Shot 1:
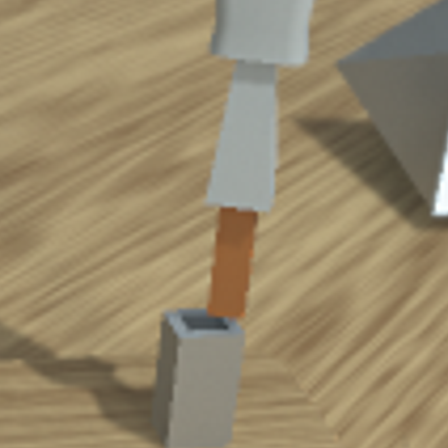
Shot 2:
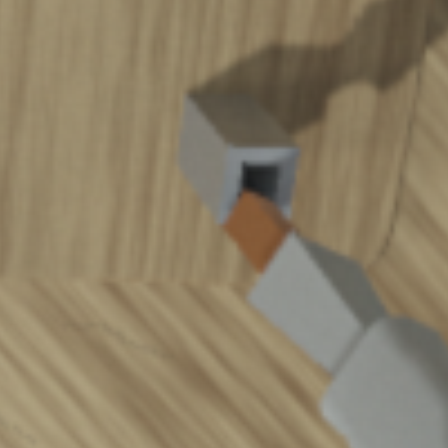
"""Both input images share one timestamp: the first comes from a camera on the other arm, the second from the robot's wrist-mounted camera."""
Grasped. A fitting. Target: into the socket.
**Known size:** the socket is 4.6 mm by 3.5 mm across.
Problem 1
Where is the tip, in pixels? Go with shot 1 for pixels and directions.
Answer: (226, 312)
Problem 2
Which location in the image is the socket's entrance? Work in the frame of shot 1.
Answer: (204, 322)
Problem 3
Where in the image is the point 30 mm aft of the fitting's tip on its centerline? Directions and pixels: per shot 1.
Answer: (258, 47)
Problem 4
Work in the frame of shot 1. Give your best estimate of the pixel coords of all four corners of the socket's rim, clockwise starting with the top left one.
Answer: (179, 316), (218, 313), (228, 328), (188, 330)
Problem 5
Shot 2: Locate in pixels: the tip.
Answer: (246, 213)
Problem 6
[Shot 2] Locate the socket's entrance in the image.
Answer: (258, 186)
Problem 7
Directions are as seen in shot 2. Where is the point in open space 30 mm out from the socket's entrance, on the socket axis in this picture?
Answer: (383, 342)
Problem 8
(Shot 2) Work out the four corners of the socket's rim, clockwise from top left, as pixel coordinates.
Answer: (242, 162), (281, 163), (274, 209), (236, 208)
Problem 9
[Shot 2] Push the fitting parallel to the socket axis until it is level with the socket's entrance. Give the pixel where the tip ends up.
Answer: (240, 205)
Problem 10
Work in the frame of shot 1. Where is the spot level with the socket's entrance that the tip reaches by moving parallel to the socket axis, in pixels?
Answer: (224, 327)
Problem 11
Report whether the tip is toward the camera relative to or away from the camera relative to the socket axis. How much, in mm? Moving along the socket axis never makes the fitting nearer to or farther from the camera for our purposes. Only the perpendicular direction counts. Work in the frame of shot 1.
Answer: toward, 0.6 mm
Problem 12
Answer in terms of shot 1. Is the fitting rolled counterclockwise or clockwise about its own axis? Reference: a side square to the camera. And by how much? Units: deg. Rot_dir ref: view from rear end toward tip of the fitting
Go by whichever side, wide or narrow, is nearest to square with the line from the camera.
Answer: Unclear from this view: somewhere between 47 degrees clockwise and 6 degrees counterclockwise. I'd look again from closer, or from another side.
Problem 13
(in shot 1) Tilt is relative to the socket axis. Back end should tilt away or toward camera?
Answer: toward
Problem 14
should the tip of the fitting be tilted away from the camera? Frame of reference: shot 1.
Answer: yes
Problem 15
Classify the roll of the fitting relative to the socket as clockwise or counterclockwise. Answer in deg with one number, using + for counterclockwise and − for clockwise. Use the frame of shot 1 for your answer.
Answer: -25
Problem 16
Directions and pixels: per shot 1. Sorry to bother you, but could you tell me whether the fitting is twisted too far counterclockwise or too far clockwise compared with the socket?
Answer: Clockwise
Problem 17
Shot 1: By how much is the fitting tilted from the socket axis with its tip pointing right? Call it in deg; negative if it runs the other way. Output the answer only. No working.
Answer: 0
